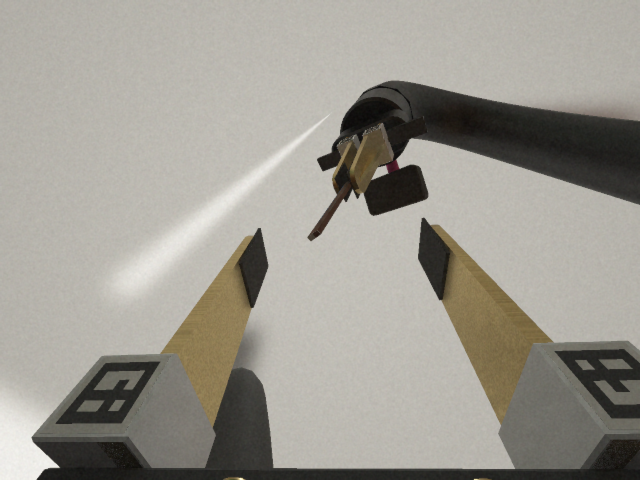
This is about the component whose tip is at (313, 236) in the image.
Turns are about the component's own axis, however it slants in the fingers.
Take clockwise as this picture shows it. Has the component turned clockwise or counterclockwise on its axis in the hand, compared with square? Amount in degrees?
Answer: counterclockwise, 19 degrees
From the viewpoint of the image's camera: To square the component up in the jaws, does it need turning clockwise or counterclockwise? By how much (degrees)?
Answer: clockwise, 19 degrees
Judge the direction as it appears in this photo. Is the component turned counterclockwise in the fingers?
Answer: yes
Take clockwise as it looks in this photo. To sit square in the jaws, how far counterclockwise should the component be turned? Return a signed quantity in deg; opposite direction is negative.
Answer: -19
